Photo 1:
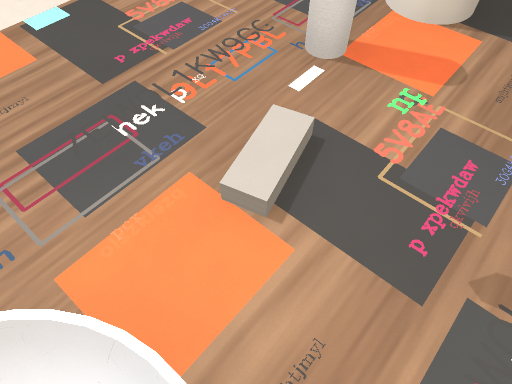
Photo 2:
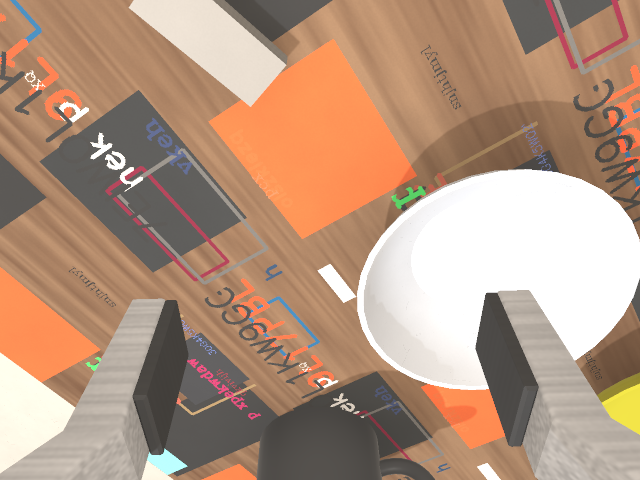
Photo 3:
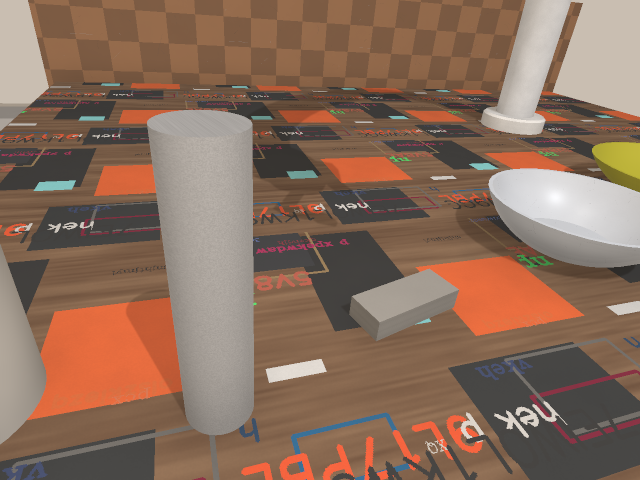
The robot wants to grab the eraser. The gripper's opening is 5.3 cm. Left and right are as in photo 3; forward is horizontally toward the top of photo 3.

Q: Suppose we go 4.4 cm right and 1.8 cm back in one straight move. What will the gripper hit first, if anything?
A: Nothing
